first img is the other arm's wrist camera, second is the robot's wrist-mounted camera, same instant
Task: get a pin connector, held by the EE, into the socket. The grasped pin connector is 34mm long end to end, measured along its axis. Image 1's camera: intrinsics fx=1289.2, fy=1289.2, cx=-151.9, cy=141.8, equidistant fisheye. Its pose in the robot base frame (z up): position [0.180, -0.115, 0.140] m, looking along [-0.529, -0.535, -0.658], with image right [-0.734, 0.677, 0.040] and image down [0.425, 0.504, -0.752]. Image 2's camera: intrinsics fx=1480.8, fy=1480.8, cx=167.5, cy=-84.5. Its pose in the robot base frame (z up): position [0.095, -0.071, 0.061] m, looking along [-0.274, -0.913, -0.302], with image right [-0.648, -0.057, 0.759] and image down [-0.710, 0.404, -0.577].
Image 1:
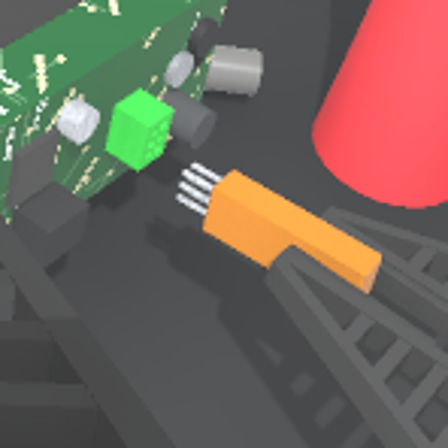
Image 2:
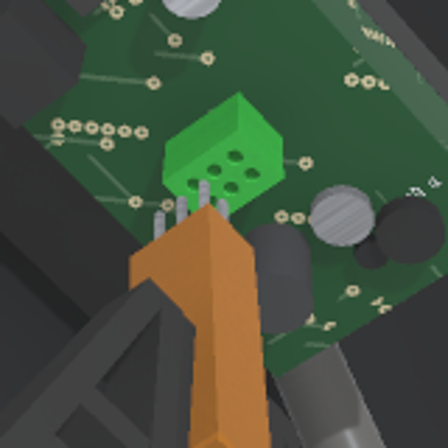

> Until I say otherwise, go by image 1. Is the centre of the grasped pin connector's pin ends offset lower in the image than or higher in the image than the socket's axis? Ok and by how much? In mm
lower, 3 mm

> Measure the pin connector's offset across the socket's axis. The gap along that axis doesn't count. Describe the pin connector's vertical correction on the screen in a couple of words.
Move it up

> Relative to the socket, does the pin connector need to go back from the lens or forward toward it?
Back from the lens, 3 mm.

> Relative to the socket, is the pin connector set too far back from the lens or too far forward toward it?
Too far forward toward the lens, 3 mm.

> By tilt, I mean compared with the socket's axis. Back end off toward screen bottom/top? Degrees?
Toward screen top, 3°

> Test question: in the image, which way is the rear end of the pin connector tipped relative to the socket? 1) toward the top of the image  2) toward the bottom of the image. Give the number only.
1

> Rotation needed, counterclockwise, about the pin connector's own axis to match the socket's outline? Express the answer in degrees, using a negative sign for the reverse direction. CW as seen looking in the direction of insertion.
1
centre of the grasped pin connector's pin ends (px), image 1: (185, 180)
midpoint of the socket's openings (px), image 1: (156, 140)
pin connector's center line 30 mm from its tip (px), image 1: (345, 274)
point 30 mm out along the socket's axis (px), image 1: (306, 239)
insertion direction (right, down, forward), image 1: [-0.68, -0.50, 0.54]
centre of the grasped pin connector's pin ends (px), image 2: (191, 209)
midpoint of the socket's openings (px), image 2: (222, 180)
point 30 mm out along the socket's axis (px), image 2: (213, 399)
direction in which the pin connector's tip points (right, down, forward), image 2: [0.00, -0.39, 0.92]
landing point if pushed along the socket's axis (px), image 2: (195, 154)
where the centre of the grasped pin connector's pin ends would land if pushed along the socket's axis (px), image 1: (141, 151)

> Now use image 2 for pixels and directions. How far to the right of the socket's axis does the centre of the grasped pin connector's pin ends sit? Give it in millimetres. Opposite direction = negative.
-3
